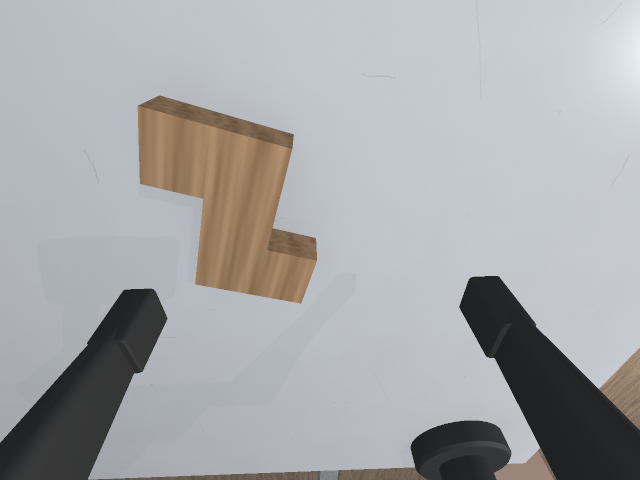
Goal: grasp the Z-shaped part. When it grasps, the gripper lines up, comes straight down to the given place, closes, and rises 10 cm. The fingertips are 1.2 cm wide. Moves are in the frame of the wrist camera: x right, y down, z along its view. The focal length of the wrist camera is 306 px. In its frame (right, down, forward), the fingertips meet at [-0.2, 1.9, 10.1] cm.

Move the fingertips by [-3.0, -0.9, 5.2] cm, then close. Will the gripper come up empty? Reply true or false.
false
